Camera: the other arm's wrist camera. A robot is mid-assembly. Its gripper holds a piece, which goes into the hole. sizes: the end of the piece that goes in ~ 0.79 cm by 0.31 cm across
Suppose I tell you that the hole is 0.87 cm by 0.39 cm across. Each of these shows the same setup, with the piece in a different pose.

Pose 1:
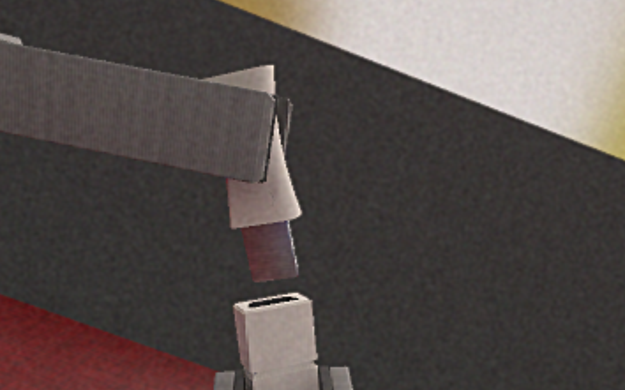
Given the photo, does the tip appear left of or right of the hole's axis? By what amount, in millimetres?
Right, 1.5 mm
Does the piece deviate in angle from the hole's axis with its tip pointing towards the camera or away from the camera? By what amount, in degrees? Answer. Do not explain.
Away, 2°
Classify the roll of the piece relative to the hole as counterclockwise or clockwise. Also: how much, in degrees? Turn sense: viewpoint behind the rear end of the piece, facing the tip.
Clockwise, 35°
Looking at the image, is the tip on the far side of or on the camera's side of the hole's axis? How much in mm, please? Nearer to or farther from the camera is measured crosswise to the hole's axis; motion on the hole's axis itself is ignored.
Far side, 0.6 mm
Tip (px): (278,277)
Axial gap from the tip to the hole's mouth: 3.7 mm

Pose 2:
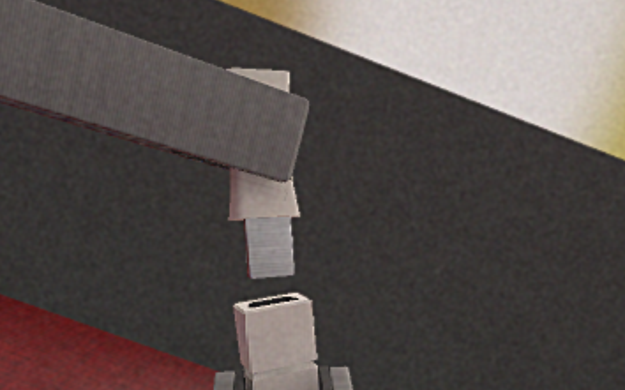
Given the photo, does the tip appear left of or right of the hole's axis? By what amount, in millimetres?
Right, 0.1 mm
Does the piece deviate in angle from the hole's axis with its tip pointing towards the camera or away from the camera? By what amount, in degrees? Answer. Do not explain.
Towards, 10°
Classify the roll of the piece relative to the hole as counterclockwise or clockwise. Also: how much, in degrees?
Counterclockwise, 7°
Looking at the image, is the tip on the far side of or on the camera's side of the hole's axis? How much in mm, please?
Far side, 0.4 mm
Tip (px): (269,276)
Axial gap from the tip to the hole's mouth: 4.0 mm

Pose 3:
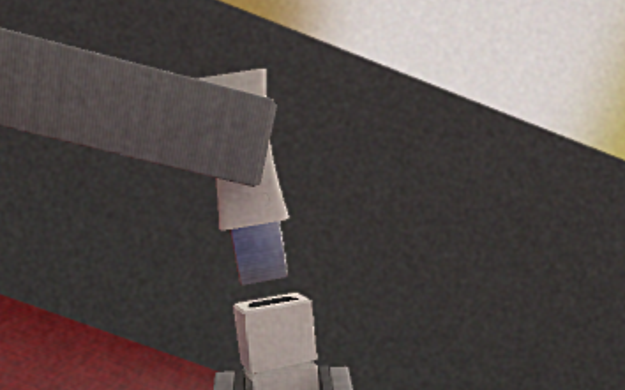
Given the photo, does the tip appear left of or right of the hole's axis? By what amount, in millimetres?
Left, 0.8 mm
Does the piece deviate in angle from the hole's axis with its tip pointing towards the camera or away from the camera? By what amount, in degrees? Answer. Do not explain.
Away, 1°
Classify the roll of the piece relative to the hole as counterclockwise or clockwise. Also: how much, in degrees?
Clockwise, 13°
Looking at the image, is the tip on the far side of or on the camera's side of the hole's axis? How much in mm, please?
Far side, 1.2 mm
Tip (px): (264,279)
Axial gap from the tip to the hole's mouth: 3.6 mm

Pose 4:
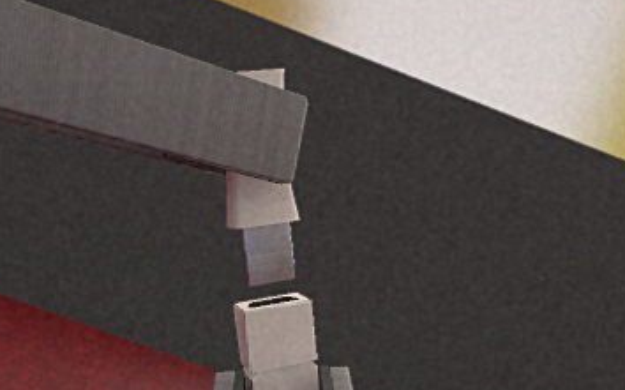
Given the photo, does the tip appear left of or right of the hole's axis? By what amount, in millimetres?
Right, 0.1 mm
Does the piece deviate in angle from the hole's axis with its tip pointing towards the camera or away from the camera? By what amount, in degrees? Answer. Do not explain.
0°
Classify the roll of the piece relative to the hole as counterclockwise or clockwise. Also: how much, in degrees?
0°
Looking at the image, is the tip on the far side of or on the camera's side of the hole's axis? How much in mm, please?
Camera's side, 0.3 mm
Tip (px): (270,281)
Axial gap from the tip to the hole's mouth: 3.5 mm

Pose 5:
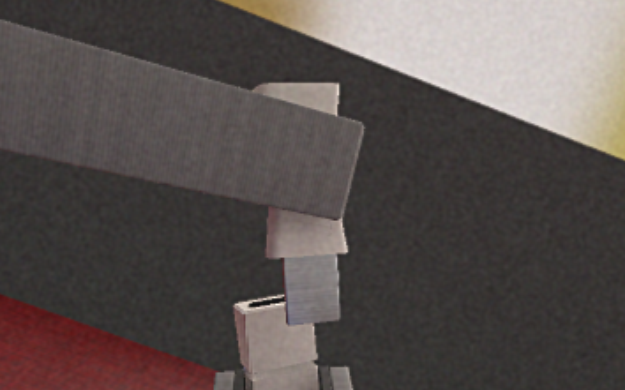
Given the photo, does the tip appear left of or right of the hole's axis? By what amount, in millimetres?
Right, 5.6 mm
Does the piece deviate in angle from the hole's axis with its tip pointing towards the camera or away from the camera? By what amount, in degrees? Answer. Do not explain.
Towards, 8°
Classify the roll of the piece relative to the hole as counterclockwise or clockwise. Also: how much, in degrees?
Clockwise, 1°
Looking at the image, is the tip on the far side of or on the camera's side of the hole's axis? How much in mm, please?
Camera's side, 16.5 mm
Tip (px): (310,321)
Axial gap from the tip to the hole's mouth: 0.5 mm

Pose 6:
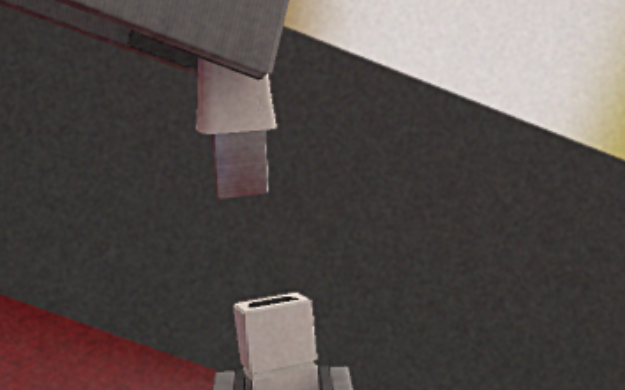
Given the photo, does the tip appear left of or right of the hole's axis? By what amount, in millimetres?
Left, 2.8 mm
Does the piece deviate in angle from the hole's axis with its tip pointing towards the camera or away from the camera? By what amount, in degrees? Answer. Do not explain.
Away, 9°
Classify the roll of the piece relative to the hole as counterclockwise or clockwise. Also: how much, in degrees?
Counterclockwise, 2°
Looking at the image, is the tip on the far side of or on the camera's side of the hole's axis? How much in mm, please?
Camera's side, 4.0 mm
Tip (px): (240,193)
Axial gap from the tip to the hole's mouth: 17.8 mm

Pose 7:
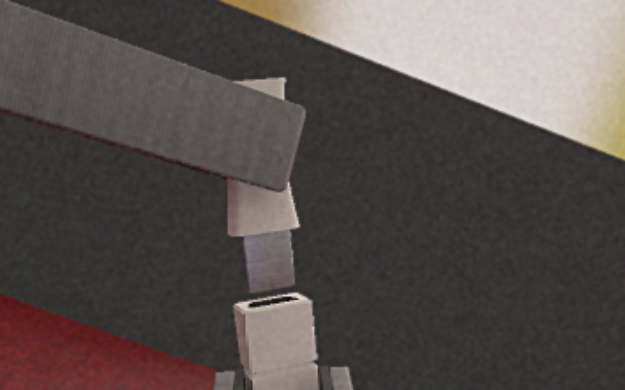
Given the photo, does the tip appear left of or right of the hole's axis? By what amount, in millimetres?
0.0 mm
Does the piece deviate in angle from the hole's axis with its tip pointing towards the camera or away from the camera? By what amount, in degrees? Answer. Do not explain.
0°
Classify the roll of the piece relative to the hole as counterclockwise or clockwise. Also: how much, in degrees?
0°
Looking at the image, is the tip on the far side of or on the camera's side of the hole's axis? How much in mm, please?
0.0 mm
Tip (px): (270,287)
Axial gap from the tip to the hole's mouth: 2.3 mm

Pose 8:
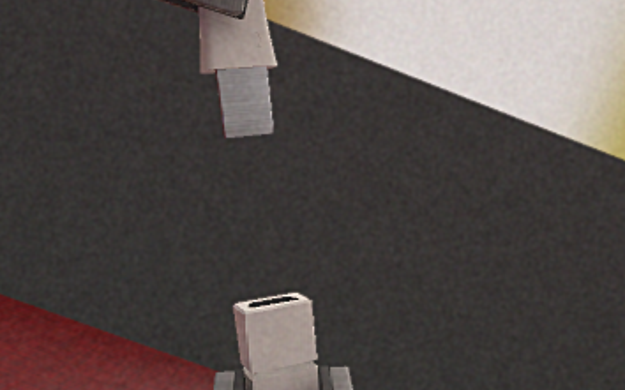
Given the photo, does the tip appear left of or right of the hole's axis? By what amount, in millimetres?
Left, 0.9 mm
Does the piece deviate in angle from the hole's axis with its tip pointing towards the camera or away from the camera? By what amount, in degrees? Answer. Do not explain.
0°
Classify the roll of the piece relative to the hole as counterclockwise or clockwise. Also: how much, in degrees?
Counterclockwise, 4°
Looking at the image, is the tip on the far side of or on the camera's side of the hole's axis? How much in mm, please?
Far side, 1.1 mm
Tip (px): (246,135)
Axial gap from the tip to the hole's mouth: 25.8 mm
